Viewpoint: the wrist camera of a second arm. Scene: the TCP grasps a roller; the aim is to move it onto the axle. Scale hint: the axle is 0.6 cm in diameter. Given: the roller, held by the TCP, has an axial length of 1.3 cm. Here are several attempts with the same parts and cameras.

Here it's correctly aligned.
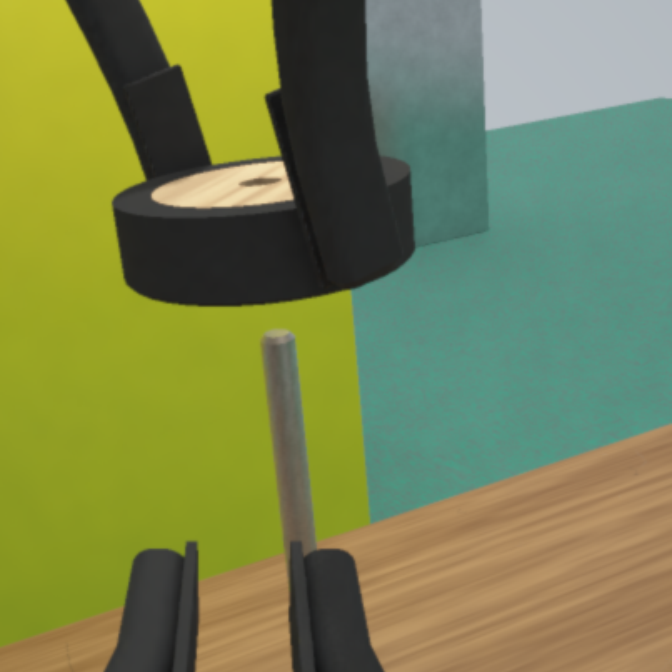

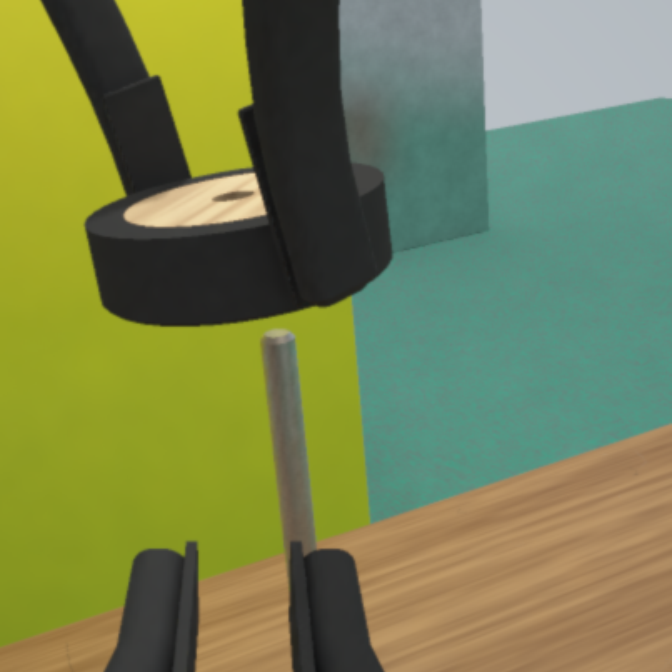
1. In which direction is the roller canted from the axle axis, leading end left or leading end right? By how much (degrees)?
Right, 3 degrees
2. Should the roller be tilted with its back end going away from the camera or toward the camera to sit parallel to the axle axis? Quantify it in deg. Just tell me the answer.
0 degrees
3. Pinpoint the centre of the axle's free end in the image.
x=276, y=333
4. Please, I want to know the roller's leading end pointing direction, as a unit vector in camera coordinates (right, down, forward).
[0.16, 0.93, 0.33]

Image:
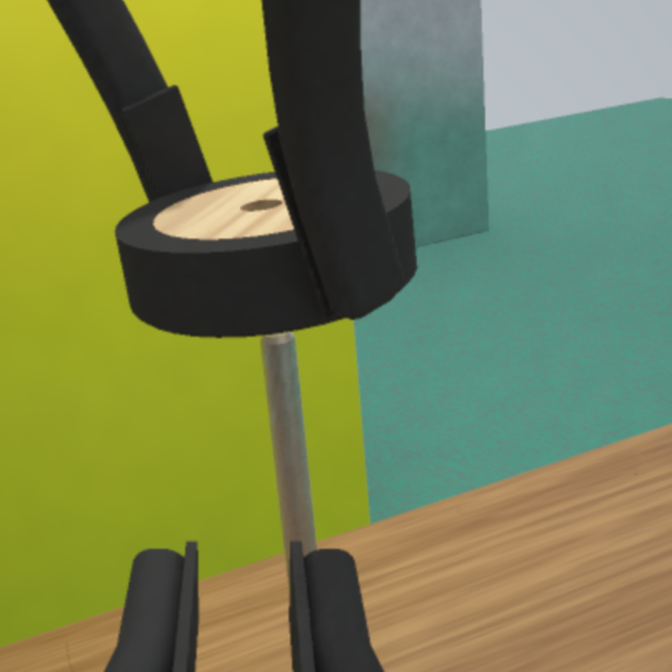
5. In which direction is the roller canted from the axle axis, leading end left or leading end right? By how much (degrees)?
Right, 2 degrees
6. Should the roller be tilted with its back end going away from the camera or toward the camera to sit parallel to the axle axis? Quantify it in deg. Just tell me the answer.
Away, 2 degrees
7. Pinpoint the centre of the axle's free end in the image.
x=276, y=333
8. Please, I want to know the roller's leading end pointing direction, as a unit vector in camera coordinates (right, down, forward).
[0.15, 0.92, 0.37]

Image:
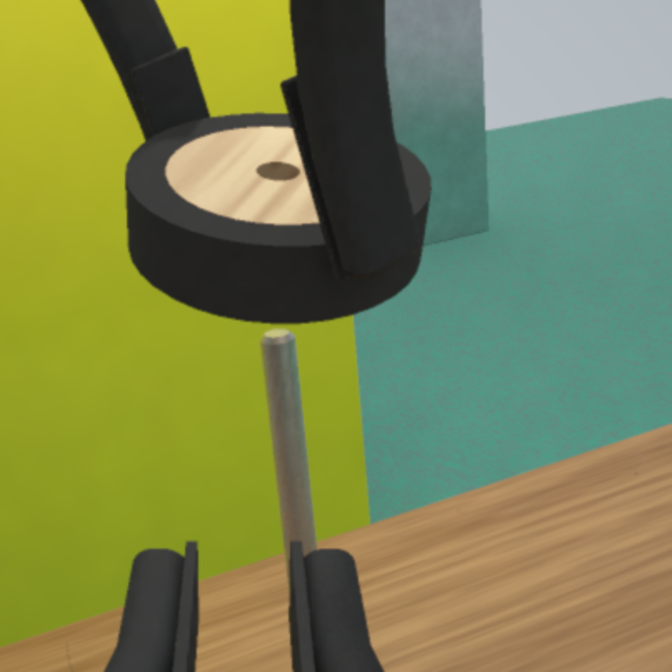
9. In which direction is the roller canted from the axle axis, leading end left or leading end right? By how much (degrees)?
Left, 8 degrees
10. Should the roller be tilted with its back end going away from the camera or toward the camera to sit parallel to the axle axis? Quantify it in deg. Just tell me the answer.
Away, 16 degrees
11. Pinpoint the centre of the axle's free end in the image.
x=276, y=333
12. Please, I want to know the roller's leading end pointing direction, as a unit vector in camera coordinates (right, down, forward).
[-0.03, 0.82, 0.57]
